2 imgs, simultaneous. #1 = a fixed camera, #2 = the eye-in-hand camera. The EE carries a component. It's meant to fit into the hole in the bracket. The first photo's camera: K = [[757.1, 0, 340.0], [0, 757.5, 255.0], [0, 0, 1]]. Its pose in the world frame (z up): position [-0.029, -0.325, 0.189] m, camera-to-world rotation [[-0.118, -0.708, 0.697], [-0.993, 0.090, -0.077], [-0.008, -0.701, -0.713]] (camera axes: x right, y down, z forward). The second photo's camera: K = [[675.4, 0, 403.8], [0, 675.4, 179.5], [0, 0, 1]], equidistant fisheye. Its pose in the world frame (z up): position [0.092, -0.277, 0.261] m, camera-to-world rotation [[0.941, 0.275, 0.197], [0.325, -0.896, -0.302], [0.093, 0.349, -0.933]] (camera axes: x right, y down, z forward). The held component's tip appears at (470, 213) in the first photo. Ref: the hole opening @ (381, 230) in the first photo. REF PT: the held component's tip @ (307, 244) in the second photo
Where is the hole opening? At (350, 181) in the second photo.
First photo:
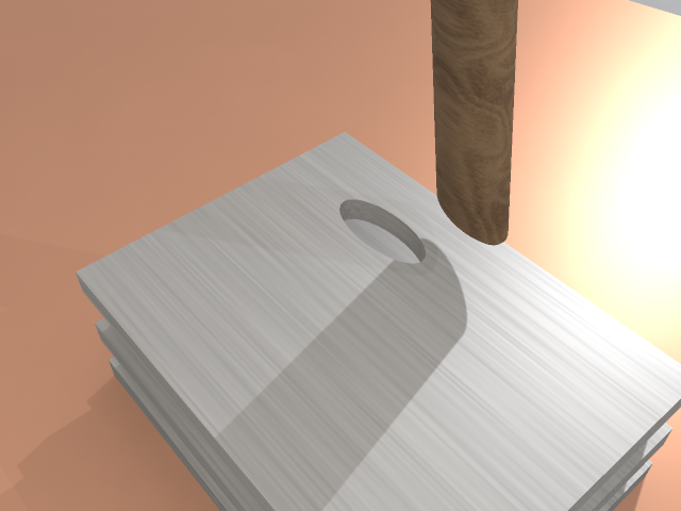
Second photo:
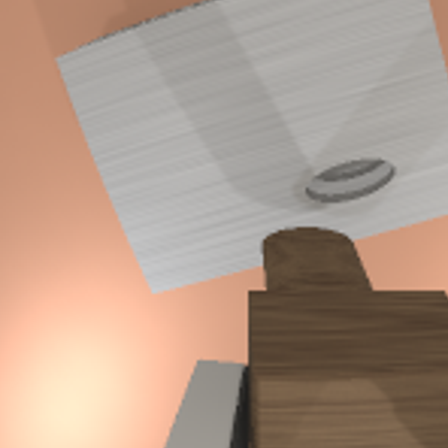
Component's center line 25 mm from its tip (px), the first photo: (471, 128)
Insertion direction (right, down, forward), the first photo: [0.01, 0.70, 0.71]
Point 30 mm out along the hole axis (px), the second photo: (352, 216)
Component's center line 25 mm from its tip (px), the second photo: (316, 276)
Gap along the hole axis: 11.1 mm
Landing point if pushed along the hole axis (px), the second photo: (309, 230)
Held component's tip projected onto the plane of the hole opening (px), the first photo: (466, 244)
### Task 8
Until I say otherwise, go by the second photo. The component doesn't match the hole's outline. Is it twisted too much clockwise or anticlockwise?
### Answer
clockwise
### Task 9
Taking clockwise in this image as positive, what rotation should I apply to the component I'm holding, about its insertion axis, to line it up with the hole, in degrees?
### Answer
-21°
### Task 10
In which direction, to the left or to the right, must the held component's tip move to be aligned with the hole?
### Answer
Right
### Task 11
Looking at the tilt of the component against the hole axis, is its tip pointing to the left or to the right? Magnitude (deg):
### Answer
8 degrees left
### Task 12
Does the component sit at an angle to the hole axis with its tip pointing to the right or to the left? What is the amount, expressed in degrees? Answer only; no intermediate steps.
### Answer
8 degrees left
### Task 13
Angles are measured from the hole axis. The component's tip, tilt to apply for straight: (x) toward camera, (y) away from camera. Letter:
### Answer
x
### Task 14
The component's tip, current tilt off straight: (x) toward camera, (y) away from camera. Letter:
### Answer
y
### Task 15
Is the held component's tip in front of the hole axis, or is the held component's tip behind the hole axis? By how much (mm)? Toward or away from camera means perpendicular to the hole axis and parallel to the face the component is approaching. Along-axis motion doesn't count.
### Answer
18.8 mm behind
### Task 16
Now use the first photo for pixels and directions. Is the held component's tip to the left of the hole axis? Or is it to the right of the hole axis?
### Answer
Right
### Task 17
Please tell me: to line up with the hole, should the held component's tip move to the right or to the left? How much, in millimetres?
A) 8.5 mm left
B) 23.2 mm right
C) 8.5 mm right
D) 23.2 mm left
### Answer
D
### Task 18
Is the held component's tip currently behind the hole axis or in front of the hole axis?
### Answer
In front
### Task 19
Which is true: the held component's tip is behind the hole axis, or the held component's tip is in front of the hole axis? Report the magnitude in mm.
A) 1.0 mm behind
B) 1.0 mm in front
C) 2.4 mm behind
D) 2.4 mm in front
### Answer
D
